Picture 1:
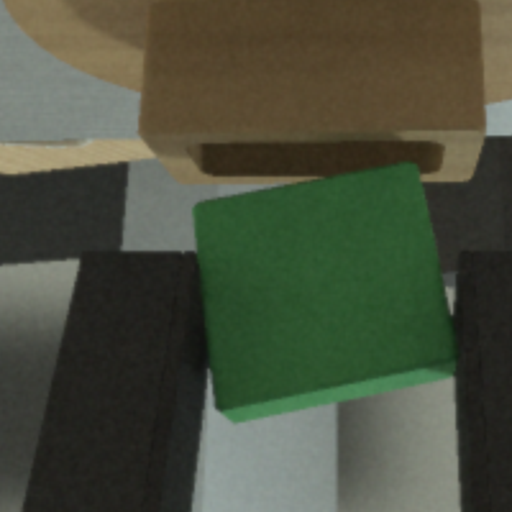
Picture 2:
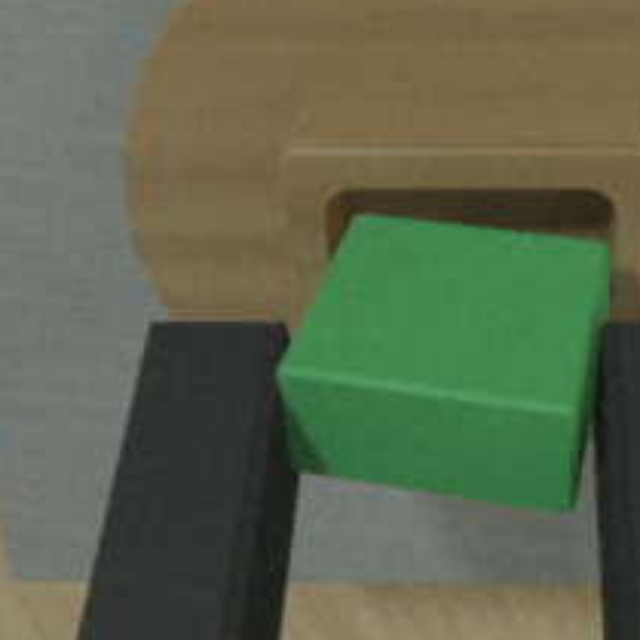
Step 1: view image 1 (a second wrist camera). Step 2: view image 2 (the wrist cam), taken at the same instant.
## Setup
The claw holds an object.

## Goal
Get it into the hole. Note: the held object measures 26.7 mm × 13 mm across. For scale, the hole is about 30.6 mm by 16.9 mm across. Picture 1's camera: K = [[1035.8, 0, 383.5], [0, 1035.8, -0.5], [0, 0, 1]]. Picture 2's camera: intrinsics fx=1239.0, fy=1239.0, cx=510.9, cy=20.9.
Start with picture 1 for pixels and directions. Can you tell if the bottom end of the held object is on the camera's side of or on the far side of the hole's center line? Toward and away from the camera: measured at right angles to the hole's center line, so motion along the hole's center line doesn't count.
Far side

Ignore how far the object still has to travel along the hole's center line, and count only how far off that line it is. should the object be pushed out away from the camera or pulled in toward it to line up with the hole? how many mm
pulled in toward the camera, 0.8 mm

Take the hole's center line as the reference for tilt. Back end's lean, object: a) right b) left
a

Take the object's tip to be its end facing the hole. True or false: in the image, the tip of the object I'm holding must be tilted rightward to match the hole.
True

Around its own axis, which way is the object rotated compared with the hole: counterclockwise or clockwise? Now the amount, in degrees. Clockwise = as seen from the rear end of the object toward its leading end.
0°
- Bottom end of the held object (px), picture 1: [308, 196]
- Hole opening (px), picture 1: [318, 159]
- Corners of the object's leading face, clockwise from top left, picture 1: [194, 202], [412, 160], [411, 191], [210, 230]
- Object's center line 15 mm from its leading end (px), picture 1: [329, 321]
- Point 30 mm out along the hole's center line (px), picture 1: [314, 425]
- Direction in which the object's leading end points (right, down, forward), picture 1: [-0.19, -0.87, 0.46]
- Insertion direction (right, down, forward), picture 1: [-0.01, -0.92, 0.39]
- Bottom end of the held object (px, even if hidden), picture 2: [481, 274]
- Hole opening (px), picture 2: [471, 256]
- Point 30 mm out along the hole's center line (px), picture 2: [457, 460]
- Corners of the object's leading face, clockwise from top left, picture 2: [358, 214], [606, 243], [603, 334], [365, 303]
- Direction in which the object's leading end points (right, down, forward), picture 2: [0.19, -0.47, 0.86]
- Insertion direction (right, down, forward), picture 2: [0.01, -0.40, 0.92]
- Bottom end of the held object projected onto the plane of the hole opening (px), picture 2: [482, 250]
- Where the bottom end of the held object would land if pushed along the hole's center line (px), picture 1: [309, 161]
